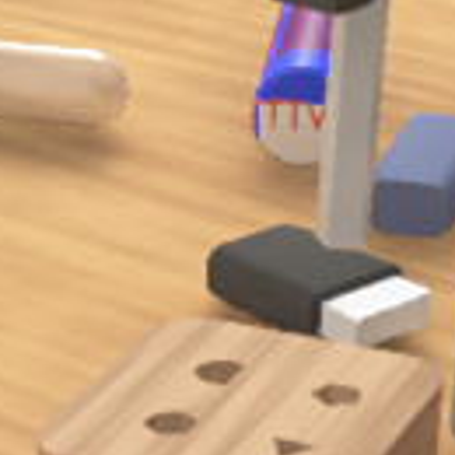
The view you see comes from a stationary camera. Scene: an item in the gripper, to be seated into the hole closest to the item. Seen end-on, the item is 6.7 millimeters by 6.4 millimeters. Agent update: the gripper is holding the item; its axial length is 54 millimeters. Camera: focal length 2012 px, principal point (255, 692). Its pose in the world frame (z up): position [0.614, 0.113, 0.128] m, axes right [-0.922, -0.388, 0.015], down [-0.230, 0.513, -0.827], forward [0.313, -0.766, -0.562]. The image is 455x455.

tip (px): (341, 242)
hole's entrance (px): (337, 394)
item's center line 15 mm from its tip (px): (351, 125)
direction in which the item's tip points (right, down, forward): [-0.06, 0.84, 0.54]
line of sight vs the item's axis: 70°
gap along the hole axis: 21.4 mm
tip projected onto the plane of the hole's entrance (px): (335, 396)

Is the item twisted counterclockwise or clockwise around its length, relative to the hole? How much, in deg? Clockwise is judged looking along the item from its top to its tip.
Can't tell exactly from this view: probably between 25° clockwise and 6° counterclockwise. A closer look or another angle would help.

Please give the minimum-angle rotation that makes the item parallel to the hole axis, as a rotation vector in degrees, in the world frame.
[-2, 2, 0]

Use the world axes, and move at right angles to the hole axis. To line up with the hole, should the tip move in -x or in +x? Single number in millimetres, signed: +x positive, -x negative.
0.0

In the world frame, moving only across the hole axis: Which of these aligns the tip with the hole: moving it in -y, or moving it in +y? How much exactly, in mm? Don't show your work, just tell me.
0.7 mm -y

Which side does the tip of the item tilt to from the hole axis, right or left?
left

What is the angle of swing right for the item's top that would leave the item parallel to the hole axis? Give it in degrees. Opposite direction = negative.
-3

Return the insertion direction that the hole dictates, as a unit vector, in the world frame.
[0.00, 0.00, -1.00]
